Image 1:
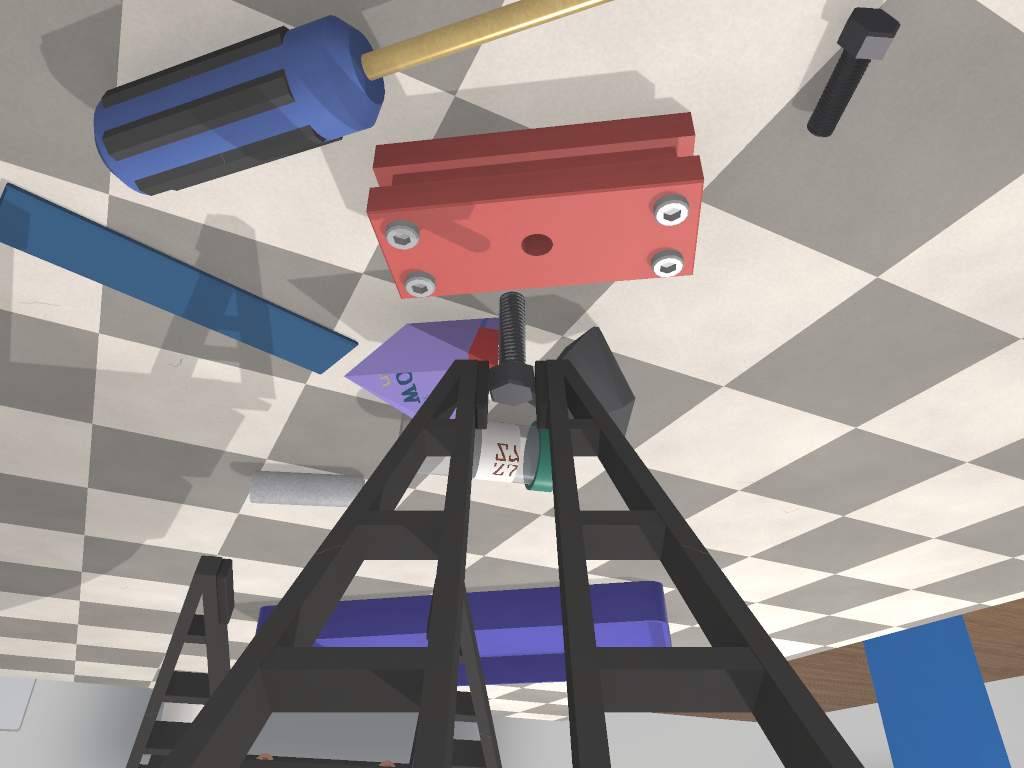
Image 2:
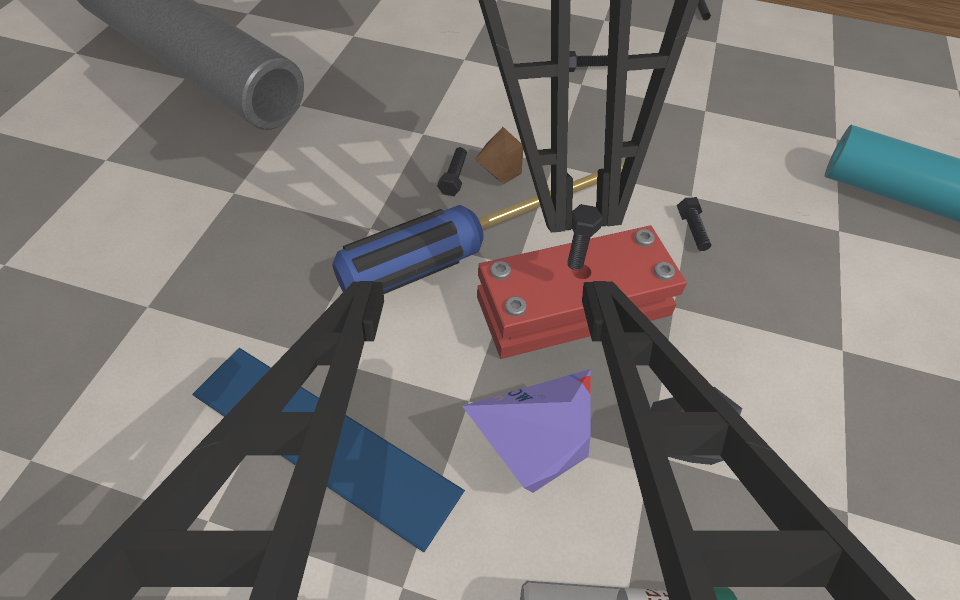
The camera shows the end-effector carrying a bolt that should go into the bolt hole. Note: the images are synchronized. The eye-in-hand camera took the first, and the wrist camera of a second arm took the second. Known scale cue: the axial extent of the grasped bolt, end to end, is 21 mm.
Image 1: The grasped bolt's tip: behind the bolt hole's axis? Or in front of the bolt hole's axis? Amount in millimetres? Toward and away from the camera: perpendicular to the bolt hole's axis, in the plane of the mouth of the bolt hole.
behind, 4.3 mm
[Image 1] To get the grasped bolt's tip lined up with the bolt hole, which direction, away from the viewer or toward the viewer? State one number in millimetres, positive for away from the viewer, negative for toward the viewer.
-4.3
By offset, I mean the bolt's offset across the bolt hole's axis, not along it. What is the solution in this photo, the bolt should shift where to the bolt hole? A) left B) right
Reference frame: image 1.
B
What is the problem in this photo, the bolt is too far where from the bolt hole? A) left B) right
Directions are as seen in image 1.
A
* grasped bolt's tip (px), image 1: [512, 299]
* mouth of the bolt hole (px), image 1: [536, 245]
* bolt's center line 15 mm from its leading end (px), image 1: [512, 364]
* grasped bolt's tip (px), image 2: [575, 264]
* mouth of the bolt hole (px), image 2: [581, 271]
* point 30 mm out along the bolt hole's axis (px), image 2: [598, 204]
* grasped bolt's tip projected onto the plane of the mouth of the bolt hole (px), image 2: [570, 284]
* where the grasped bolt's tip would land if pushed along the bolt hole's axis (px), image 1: [512, 260]
